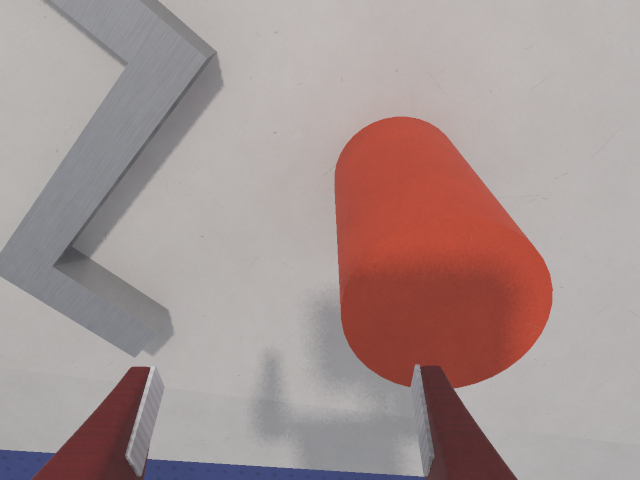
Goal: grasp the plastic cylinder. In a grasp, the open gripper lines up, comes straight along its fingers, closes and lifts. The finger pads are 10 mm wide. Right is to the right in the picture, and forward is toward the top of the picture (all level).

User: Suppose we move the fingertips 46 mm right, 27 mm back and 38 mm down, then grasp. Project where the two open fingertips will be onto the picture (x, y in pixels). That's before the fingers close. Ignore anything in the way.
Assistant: (338, 358) and (523, 358)

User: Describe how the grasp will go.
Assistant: It slips out as the fingers close.

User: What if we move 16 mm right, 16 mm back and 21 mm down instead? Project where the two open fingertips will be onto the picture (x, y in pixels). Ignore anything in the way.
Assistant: (241, 370) and (450, 369)

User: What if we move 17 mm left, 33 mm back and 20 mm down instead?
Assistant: (141, 410) and (339, 410)

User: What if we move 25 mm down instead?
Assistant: (185, 316) and (399, 316)

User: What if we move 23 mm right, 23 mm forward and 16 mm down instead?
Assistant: (255, 264) and (502, 263)
